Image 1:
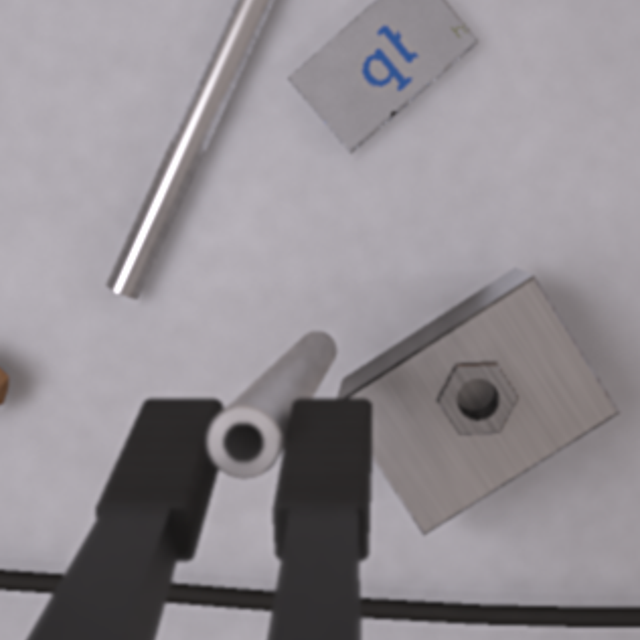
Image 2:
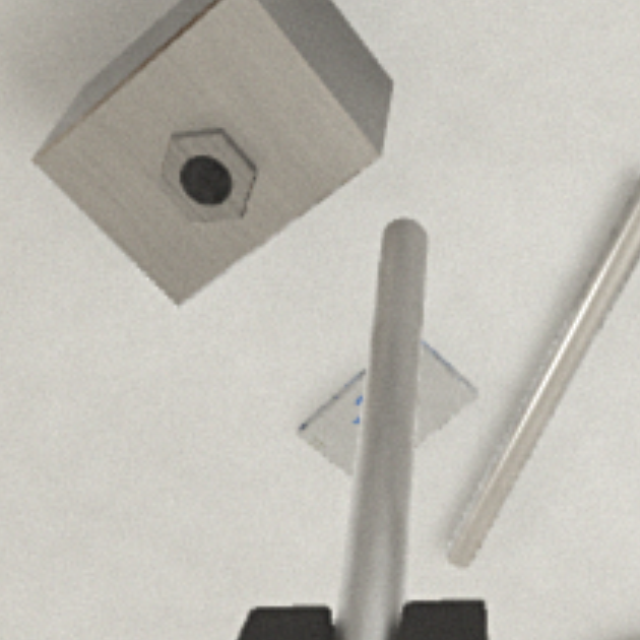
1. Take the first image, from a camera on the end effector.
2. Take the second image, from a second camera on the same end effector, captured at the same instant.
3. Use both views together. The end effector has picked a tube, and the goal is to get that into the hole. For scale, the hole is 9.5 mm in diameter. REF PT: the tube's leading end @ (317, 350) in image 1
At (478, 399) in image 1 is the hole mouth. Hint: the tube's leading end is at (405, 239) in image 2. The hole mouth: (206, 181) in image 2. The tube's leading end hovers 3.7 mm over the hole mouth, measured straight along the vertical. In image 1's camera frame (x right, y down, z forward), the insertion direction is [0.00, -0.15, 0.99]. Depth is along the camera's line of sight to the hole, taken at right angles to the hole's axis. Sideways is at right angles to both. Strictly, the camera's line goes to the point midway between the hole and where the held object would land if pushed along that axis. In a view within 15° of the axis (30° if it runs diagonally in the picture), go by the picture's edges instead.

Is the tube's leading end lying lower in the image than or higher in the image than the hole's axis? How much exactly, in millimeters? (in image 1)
11.4 mm higher
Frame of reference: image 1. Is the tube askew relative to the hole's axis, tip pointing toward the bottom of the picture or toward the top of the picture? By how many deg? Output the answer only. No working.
1° down
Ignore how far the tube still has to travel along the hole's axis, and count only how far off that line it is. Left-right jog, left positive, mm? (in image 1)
-35.2 mm
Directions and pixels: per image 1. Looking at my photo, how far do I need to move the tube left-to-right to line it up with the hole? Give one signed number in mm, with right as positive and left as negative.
+35.2 mm
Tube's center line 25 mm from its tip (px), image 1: (307, 362)
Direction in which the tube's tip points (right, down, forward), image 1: [0.01, -0.13, 0.99]
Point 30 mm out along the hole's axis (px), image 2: (173, 257)
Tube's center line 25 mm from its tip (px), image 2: (398, 309)
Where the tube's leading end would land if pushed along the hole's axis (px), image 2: (406, 231)
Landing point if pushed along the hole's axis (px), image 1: (318, 348)
